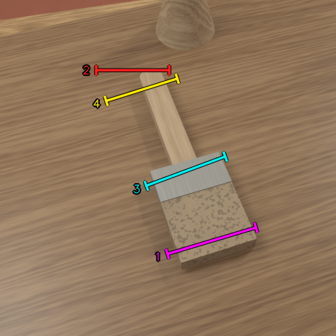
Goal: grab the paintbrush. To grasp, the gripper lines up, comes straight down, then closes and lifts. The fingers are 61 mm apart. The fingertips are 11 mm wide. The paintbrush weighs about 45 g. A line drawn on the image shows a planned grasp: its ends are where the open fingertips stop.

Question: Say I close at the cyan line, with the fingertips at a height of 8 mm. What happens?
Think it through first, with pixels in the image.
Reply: Open fingertips: [146, 185] and [225, 156]
Way in: clear.
The fingers overlap it by 5 mm from their tips.
Width at the pads: 51 mm
Once gripped, the pads press on it head-on.
Weight: about 45 g
Center of mass: [187, 172], 1 mm horizontally from the middle of where it's gripped
The pads can hold that.
Answer: It's held firmly, and lifts cleanly.
